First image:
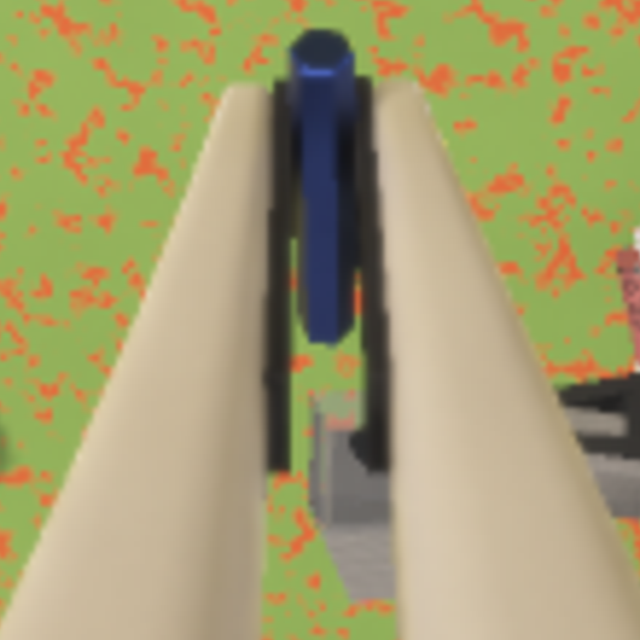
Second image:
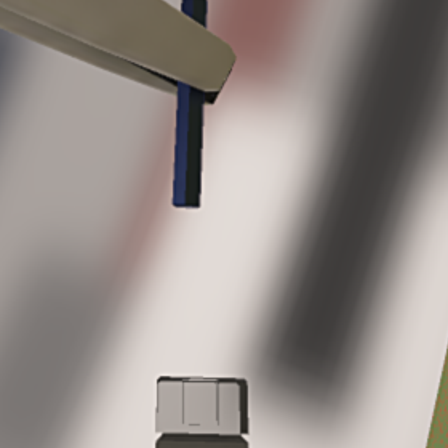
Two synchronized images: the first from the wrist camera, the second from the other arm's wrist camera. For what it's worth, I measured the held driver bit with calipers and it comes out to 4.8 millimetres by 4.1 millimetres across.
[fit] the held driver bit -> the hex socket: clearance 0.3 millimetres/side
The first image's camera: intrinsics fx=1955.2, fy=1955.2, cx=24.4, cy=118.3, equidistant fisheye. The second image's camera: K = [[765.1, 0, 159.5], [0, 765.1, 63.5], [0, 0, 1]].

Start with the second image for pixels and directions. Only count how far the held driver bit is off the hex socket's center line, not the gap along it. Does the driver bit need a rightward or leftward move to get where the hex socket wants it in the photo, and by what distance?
Rightward, 2.1 mm
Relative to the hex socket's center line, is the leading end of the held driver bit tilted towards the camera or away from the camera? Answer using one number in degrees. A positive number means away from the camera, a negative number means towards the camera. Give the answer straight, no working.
10
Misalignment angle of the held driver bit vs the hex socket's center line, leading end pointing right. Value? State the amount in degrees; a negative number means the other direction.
-2
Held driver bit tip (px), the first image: (327, 325)
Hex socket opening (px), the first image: (376, 441)
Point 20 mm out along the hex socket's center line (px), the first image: (337, 330)
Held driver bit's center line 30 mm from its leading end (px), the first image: (322, 88)
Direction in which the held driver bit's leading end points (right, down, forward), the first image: [0.13, 0.63, 0.76]
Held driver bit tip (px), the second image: (186, 207)
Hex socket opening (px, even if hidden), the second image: (200, 379)
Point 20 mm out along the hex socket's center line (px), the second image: (200, 236)
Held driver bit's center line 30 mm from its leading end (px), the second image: (193, 21)
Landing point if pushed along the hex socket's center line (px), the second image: (185, 379)
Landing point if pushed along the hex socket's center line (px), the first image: (376, 461)
